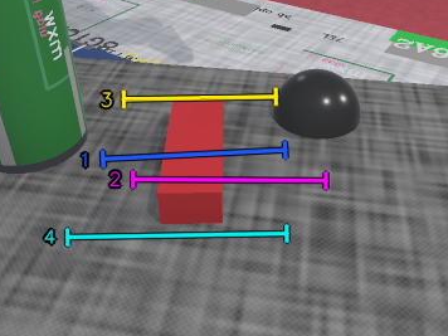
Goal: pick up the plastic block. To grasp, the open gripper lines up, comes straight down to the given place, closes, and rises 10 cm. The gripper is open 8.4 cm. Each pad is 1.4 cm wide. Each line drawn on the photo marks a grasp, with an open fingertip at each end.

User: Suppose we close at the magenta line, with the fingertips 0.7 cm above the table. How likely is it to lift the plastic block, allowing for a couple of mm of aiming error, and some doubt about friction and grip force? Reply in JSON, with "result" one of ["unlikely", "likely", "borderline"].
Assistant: {"result": "likely"}
